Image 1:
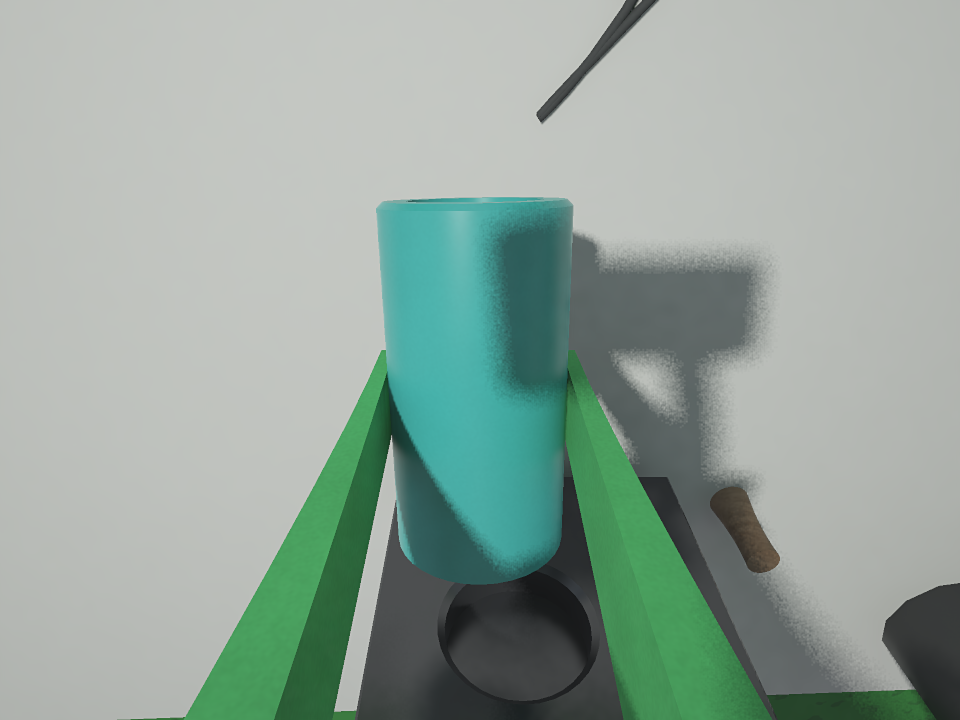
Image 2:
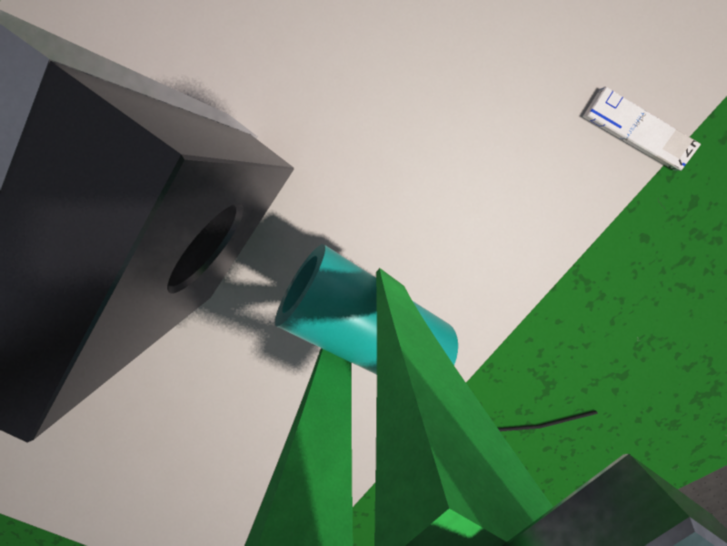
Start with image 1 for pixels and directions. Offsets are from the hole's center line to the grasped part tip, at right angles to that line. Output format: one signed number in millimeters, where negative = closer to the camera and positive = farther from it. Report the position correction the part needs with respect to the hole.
3.3
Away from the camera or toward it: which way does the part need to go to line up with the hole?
away
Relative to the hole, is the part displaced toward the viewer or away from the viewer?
Toward the viewer
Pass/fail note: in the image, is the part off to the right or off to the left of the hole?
Off to the left
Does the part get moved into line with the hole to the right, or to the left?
right
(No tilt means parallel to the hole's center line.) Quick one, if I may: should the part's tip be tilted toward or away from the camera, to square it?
Away
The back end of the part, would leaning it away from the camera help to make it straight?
No
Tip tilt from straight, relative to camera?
10° toward the camera.
